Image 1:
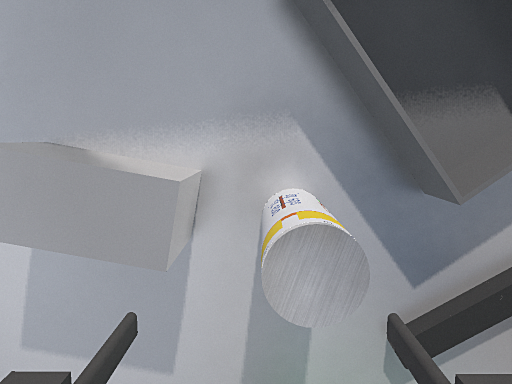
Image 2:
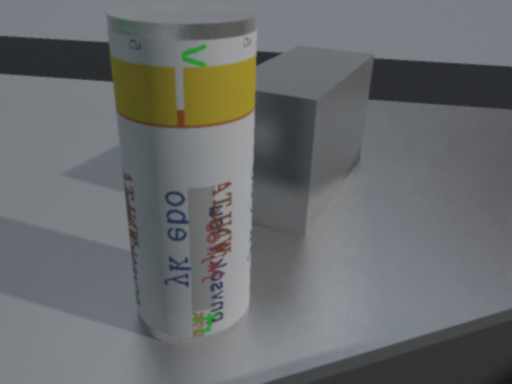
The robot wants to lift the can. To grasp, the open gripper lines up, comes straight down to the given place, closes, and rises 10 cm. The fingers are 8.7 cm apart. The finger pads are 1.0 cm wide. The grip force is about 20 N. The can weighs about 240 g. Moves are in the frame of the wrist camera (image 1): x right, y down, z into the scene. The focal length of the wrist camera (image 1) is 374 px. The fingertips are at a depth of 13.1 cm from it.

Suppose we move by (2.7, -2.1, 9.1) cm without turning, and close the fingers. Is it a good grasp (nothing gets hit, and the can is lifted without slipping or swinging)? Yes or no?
Yes

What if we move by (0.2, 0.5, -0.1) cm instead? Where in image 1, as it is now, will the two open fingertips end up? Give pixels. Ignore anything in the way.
(143, 340) and (393, 341)
